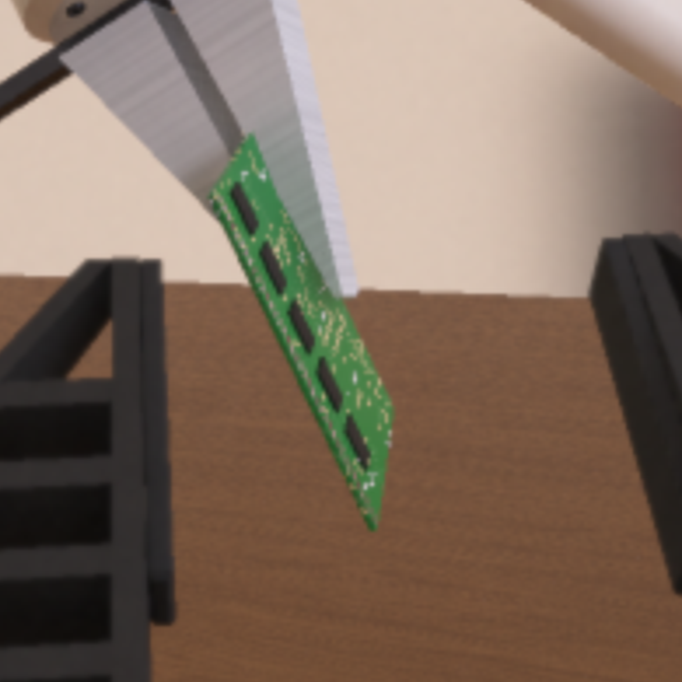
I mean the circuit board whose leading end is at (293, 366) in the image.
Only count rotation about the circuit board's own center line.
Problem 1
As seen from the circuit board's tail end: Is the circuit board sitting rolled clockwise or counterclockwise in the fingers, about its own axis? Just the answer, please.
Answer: Counterclockwise
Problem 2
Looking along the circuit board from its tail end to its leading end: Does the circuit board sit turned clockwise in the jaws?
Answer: No
